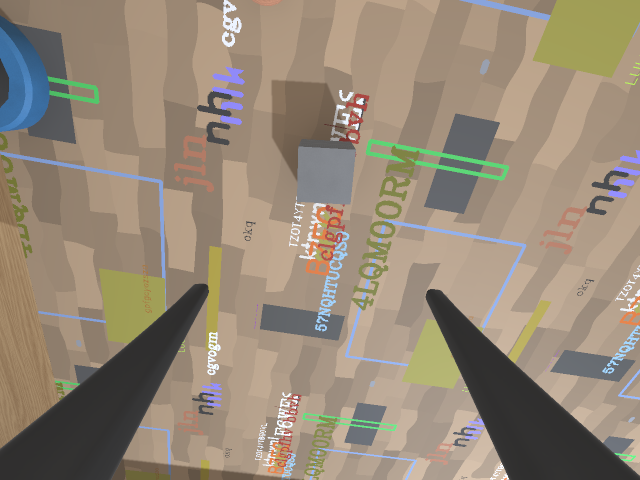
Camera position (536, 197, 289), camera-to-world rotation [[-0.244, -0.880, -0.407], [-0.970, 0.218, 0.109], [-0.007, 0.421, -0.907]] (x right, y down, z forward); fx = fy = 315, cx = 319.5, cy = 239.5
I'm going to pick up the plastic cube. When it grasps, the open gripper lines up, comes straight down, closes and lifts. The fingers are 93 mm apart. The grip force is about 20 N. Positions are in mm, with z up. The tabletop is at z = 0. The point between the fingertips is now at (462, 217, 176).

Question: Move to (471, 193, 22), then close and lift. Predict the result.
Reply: It's held firmly, and lifts cleanly.
